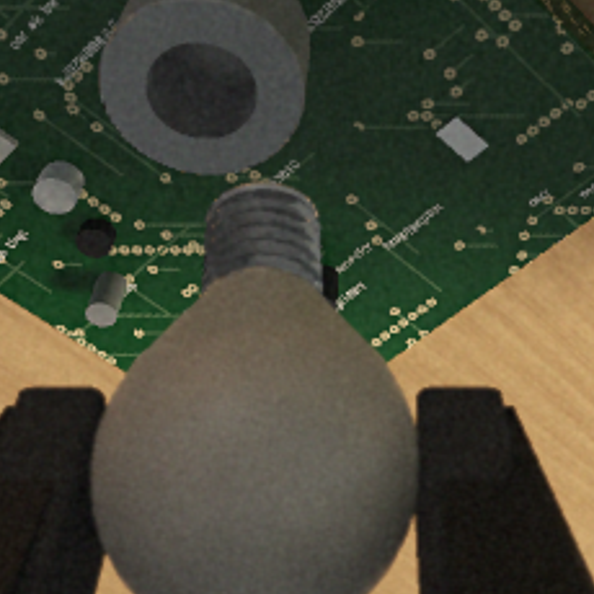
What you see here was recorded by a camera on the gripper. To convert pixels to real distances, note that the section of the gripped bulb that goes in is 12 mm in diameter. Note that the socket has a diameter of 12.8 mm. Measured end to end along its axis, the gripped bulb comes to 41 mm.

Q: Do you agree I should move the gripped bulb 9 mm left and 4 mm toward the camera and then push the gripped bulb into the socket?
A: Not yet. Swing the gripped bulb's rear end 6° left and 8° toward the camera, pivoting on its leading end. Then make that move, and push it straight in.
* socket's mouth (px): (201, 92)
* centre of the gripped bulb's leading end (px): (263, 218)
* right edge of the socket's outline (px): (256, 104)
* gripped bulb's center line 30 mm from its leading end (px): (258, 493)
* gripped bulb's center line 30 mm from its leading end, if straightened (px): (227, 457)
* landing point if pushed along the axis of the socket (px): (275, 140)
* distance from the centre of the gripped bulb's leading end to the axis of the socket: 10 mm
